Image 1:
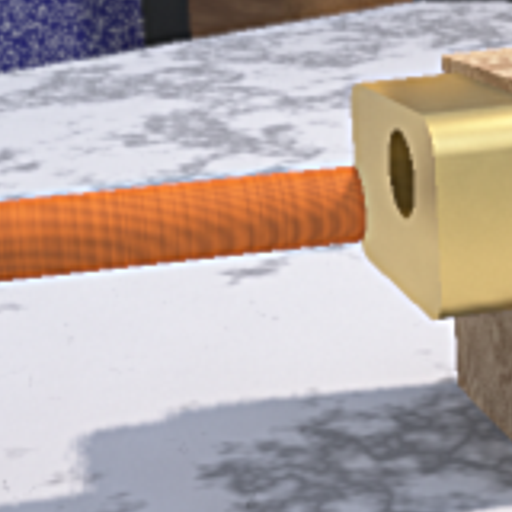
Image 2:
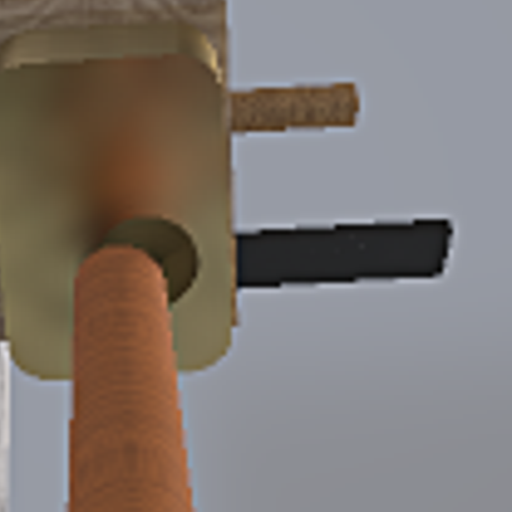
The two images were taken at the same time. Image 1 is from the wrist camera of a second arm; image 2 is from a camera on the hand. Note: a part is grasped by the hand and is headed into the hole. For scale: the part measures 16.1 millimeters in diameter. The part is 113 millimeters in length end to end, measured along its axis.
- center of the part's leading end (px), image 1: [356, 203]
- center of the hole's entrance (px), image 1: [401, 174]
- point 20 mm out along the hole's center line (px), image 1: [308, 185]
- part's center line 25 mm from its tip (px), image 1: [238, 216]
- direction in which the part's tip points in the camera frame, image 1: [0.98, -0.10, 0.16]
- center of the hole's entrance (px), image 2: [147, 263]
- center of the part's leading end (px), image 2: [119, 287]
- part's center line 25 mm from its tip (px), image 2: [122, 348]
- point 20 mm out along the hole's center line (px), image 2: [150, 310]
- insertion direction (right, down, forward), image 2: [-0.03, -0.38, 0.92]
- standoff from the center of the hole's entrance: 10.0 mm
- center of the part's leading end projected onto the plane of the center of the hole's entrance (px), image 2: [118, 264]
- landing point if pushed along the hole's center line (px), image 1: [402, 198]

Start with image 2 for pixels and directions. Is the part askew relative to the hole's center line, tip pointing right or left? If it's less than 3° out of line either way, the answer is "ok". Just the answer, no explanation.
ok
